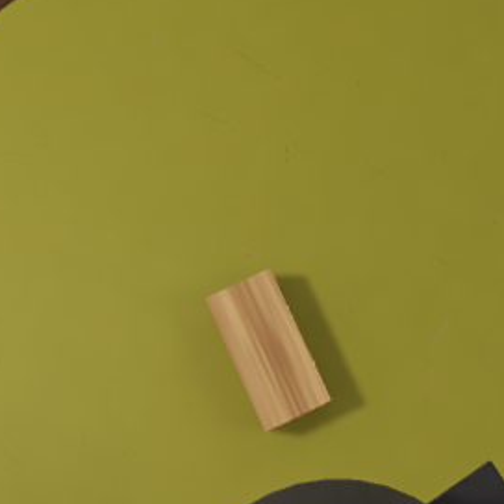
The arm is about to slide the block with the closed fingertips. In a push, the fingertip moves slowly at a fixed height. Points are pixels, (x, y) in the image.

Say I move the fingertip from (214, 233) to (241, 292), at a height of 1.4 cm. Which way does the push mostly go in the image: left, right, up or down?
down

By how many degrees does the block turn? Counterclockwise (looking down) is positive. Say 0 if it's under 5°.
0
